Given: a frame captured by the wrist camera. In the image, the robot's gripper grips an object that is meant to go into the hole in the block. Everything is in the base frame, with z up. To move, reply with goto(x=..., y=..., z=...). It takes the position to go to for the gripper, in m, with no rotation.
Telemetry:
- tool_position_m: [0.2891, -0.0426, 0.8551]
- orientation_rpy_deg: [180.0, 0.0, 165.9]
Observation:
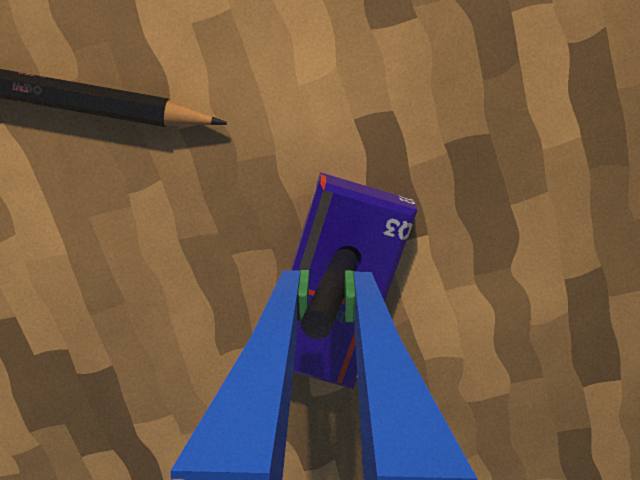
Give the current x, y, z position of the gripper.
[0.2891, -0.0426, 0.8551]
